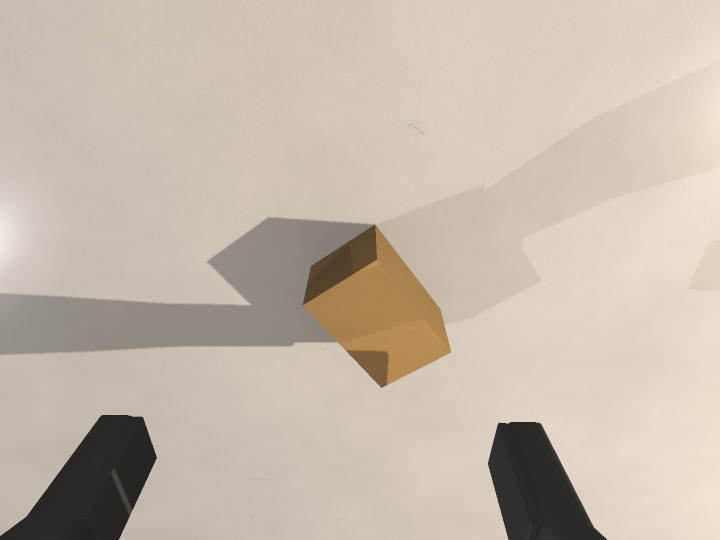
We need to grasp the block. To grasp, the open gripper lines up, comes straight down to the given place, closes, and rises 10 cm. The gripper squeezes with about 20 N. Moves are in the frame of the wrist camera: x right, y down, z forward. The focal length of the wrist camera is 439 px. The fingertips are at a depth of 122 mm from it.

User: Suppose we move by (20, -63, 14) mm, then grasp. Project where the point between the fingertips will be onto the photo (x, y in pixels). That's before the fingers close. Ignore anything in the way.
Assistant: (391, 218)

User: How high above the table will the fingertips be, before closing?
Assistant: 7 mm

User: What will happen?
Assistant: A finger catches its edge, and pushes it aside.
